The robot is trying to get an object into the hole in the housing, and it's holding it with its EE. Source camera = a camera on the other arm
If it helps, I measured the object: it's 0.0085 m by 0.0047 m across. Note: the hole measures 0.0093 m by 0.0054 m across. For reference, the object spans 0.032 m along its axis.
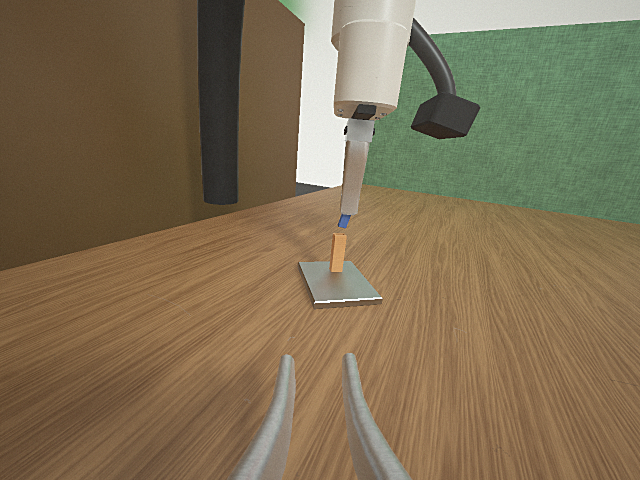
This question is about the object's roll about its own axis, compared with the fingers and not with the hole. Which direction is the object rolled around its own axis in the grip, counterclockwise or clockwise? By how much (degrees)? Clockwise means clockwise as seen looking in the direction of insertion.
Hard to tell from this view: somewhere between 12 degrees clockwise and 42 degrees counterclockwise. A closer look or another angle would help.
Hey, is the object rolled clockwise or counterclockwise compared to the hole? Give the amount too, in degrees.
Unclear from this view: somewhere between 21 degrees clockwise and 33 degrees counterclockwise. A closer look or another angle would help.
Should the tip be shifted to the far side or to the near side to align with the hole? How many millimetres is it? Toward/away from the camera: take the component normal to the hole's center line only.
Hard to tell from this view: somewhere between 15.0 mm to the near side and 1.0 mm to the near side. A closer look or another angle would help.
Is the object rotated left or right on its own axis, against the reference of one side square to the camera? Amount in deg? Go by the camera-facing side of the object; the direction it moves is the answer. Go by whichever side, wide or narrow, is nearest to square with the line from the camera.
Unclear from this view: probably between 13 degrees right and 67 degrees right. I'd look again from closer, or from another side.
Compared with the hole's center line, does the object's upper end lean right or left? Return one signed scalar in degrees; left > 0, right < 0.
-14
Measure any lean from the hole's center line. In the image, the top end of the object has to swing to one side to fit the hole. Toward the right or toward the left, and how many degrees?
Toward the left, 14°
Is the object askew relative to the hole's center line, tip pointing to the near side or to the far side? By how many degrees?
Hard to tell from this view: probably between 11 degrees to the near side and 18 degrees to the far side. I'd look again from closer, or from another side.
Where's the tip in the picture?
[341, 226]
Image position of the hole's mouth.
[339, 234]
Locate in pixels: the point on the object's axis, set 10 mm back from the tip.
[345, 217]
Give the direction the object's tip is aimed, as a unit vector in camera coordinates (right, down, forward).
[-0.32, 0.88, 0.36]
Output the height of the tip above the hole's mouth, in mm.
6.1 mm
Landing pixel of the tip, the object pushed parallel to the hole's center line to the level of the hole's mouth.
[340, 232]
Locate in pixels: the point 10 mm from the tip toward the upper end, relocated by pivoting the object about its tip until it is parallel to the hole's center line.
[342, 217]
